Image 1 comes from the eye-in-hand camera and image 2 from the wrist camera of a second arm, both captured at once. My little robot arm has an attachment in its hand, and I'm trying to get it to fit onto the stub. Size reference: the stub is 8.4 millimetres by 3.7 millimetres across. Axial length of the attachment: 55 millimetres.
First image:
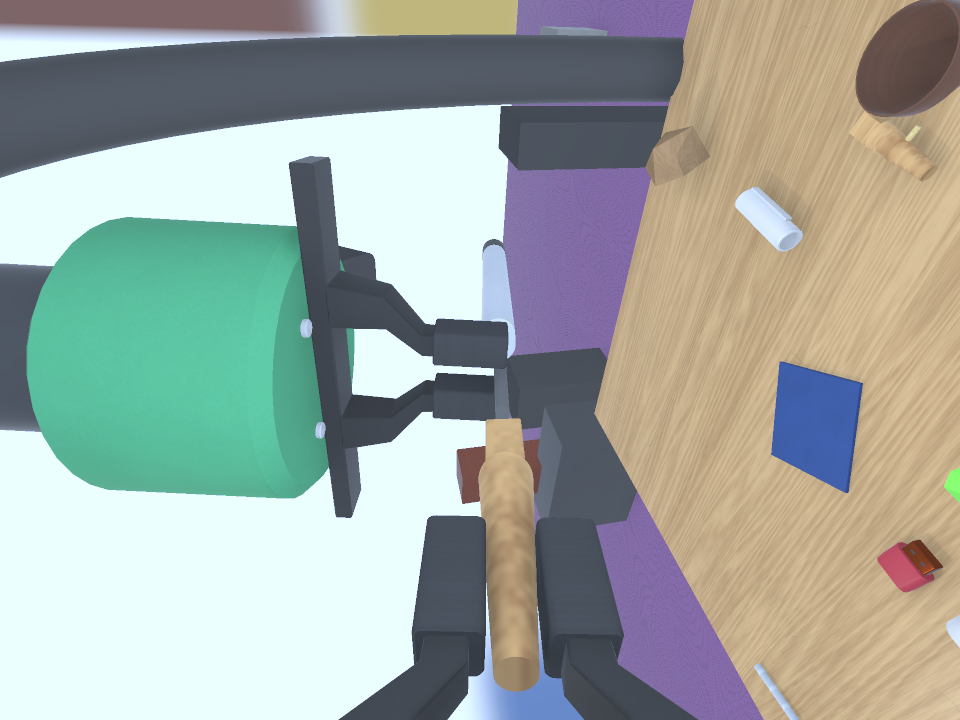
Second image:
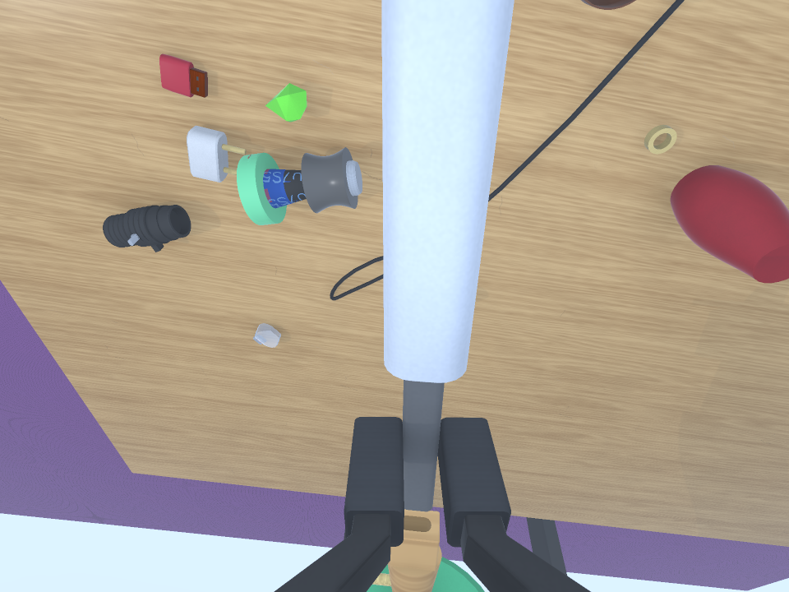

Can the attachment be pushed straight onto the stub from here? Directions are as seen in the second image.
Yes. It's lined up and straight, so guide it straight on.

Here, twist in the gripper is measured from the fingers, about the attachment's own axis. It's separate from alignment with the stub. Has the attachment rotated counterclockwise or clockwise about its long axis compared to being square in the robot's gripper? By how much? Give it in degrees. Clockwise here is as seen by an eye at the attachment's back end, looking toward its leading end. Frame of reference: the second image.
Counterclockwise, 3.9 deg
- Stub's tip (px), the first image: [502, 418]
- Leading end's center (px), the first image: [503, 439]
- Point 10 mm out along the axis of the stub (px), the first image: [503, 442]
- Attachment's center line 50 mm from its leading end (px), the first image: [514, 642]
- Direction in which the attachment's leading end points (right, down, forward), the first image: [0.01, -0.48, 0.88]
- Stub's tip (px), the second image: [416, 503]
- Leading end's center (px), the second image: [415, 523]
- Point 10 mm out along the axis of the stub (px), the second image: [415, 526]
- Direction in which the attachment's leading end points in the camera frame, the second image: [0.01, -0.87, -0.50]
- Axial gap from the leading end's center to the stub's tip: 8.9 mm
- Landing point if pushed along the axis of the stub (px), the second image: [416, 503]
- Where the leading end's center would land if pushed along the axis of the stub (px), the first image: [502, 418]

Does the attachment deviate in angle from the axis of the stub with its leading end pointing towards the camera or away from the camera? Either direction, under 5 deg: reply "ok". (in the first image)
ok
